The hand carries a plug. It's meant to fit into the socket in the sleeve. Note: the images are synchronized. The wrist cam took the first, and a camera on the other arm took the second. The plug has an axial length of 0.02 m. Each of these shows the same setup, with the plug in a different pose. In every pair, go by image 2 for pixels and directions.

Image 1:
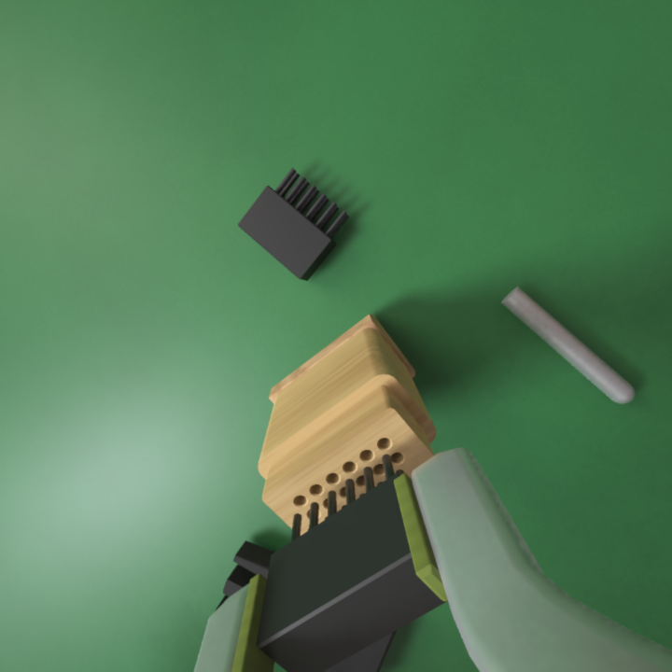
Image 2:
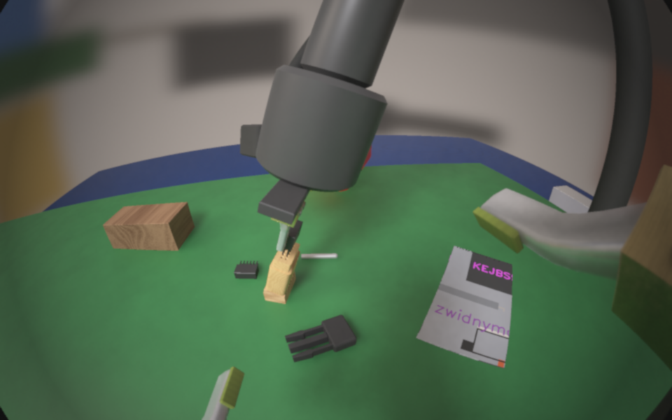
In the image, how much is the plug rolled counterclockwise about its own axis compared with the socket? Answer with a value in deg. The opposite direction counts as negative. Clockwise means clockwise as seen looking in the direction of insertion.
0.0
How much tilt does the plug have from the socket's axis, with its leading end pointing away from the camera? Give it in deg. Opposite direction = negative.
+0.4
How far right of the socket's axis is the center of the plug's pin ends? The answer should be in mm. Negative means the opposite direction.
-0.2

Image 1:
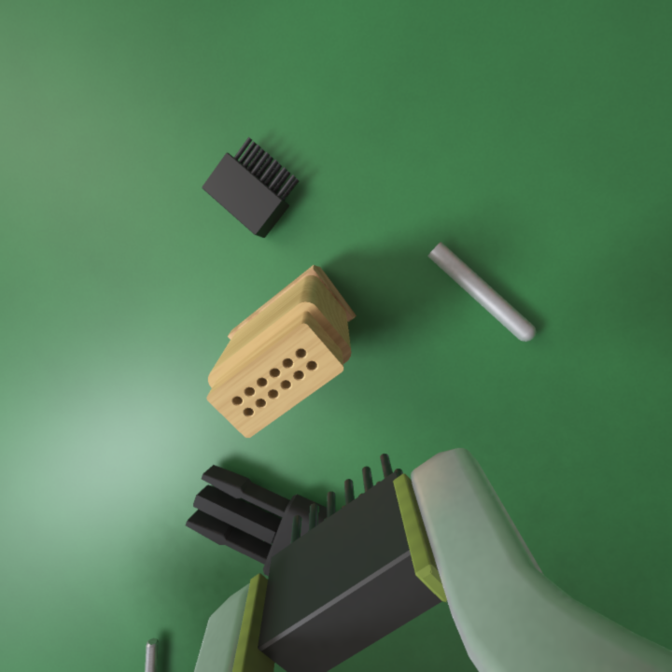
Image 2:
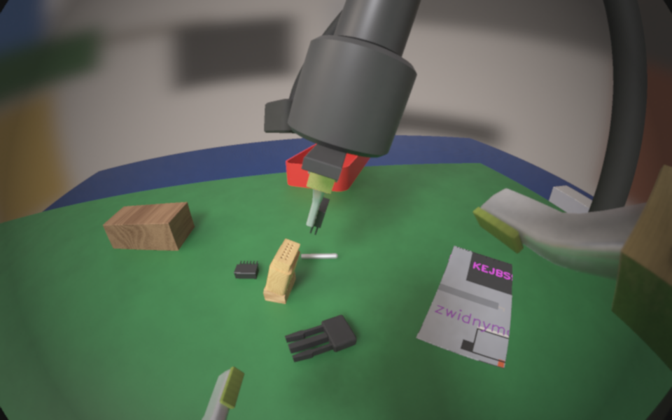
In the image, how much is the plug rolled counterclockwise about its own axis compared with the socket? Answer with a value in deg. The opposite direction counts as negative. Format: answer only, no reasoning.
+1.6
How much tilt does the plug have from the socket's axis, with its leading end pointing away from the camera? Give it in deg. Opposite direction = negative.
-1.9
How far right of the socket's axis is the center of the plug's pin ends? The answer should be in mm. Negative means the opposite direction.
+14.5
